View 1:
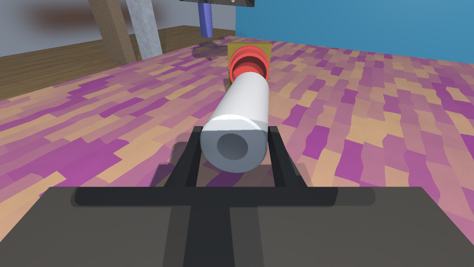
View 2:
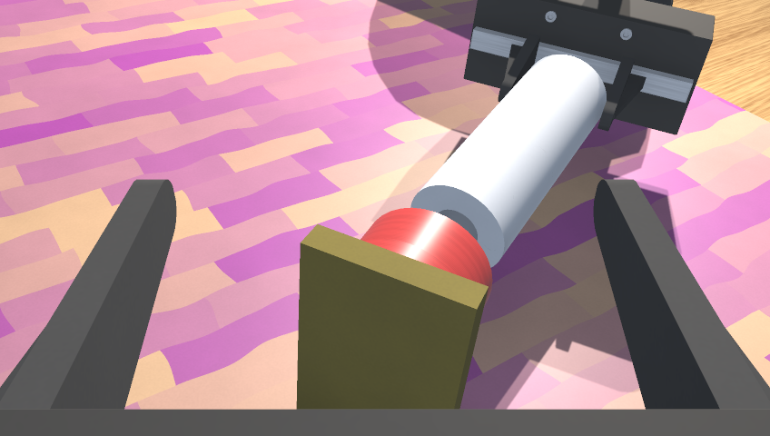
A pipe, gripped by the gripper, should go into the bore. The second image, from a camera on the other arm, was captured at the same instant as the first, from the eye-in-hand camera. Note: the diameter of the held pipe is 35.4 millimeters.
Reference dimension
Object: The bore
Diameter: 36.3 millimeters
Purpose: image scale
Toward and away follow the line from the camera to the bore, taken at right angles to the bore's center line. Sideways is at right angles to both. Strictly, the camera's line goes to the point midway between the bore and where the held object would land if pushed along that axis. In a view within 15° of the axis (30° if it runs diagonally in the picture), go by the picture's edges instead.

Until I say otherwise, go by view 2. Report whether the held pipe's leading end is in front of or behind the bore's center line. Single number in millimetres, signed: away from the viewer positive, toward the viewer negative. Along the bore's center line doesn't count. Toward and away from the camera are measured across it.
+6.0

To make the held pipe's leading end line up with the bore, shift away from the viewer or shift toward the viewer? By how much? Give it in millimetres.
Toward, 6.0 mm

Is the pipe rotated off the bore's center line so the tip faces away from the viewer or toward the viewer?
Away

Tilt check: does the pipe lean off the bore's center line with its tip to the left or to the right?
Left

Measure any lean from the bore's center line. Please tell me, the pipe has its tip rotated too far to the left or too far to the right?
Too far to the left.
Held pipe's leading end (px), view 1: (250, 91)
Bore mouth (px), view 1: (249, 74)
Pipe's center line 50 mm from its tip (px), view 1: (243, 111)
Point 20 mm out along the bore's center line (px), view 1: (249, 81)
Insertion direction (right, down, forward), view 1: [0.04, -0.60, 0.80]
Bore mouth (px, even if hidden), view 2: (426, 265)
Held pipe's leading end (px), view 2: (455, 229)
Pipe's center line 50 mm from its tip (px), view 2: (518, 151)
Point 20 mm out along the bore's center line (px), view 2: (450, 229)
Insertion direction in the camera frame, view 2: [-0.42, 0.53, -0.74]
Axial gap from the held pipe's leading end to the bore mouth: 28.9 mm
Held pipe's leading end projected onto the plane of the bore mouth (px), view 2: (423, 280)
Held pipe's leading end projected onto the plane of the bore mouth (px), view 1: (249, 79)

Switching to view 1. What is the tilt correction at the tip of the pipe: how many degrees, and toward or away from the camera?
8° toward the camera

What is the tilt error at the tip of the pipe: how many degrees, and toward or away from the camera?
8° away from the camera
